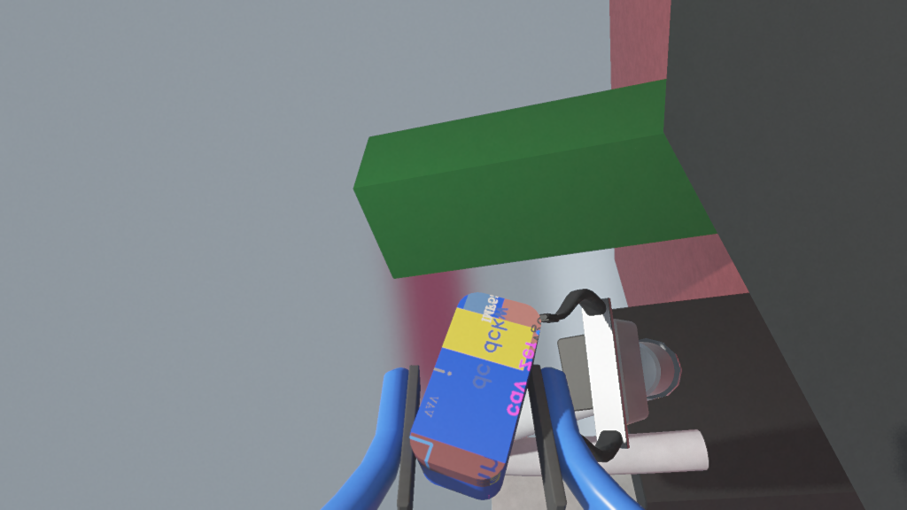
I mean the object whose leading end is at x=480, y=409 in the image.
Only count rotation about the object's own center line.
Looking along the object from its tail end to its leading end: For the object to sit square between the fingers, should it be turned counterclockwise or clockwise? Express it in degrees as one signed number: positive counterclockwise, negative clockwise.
19

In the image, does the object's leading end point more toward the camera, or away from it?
away

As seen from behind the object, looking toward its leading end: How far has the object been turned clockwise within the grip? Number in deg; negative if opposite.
19

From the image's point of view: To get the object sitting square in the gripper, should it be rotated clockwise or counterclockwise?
counterclockwise
